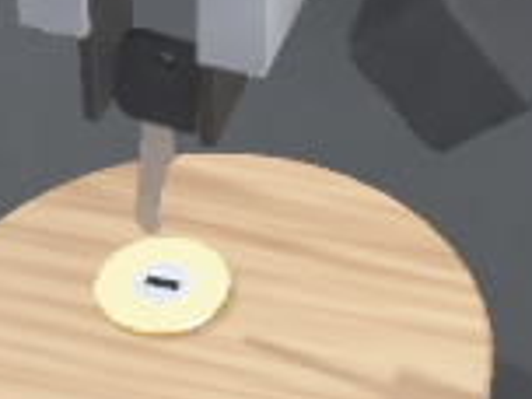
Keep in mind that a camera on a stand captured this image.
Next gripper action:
Tilt the grasped key's top 9 degrees left, pivoting on its tip. Move the grasped key 1 mm right and 3 mm away from the camera. Then guide it straight in.
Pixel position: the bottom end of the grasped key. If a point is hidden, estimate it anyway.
(151, 231)
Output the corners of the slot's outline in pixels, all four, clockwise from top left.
(147, 275), (182, 281), (177, 290), (143, 284)
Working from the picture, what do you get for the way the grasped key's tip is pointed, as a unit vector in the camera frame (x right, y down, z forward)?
[-0.10, 0.66, 0.75]
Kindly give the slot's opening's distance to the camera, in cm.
44.5 cm
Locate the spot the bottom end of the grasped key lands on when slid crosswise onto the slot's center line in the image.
(156, 222)
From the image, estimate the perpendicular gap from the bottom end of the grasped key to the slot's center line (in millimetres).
3 mm
